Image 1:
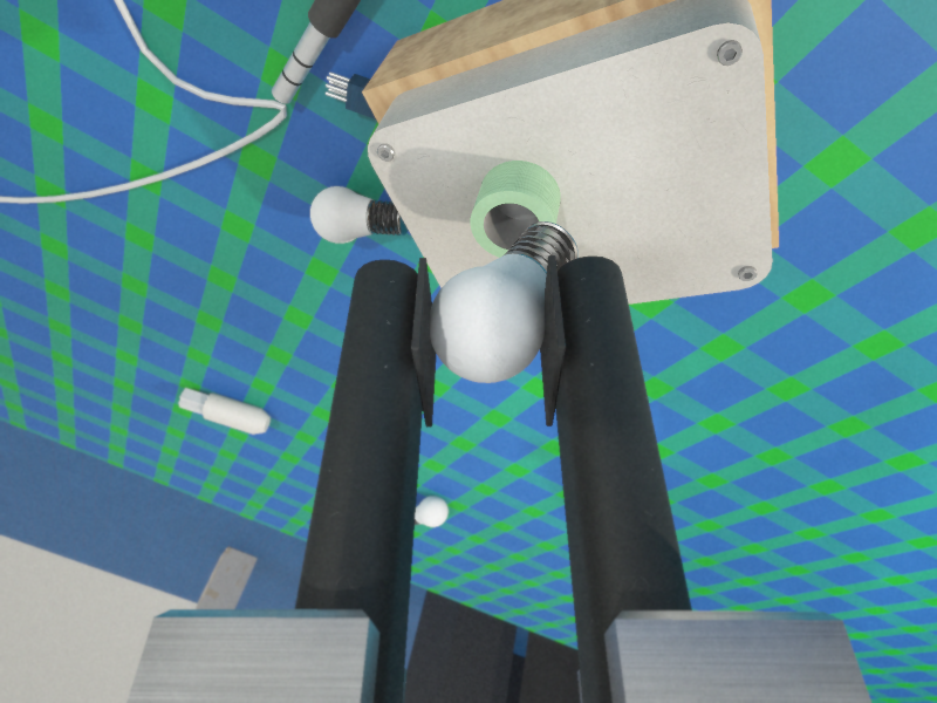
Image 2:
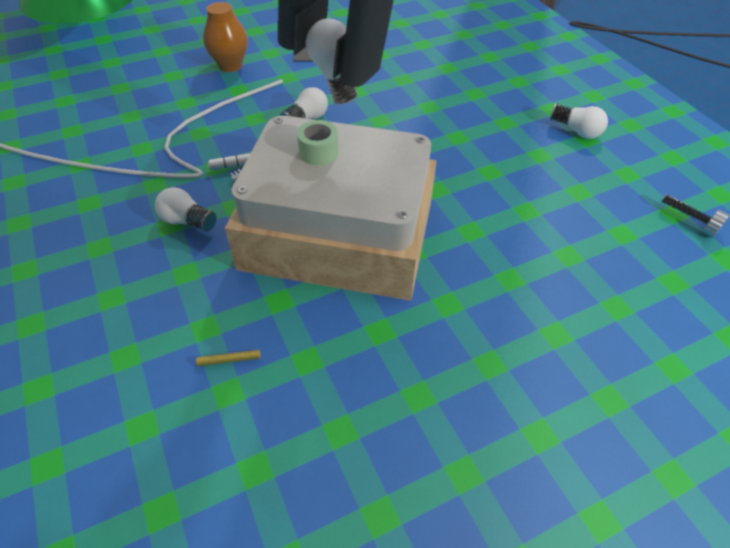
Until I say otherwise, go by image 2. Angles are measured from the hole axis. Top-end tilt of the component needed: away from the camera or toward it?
The top end needs tilting 14° toward the camera.
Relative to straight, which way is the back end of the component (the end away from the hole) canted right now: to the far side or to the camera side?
Far side
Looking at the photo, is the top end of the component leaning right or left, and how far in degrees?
Left, 15°
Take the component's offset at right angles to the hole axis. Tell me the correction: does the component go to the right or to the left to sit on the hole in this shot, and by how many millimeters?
To the left, 14 millimeters
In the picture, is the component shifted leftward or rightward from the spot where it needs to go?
It's shifted rightward.
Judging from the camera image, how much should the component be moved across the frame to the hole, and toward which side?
14 mm toward the left
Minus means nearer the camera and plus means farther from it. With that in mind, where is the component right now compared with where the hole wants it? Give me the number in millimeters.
+1 mm
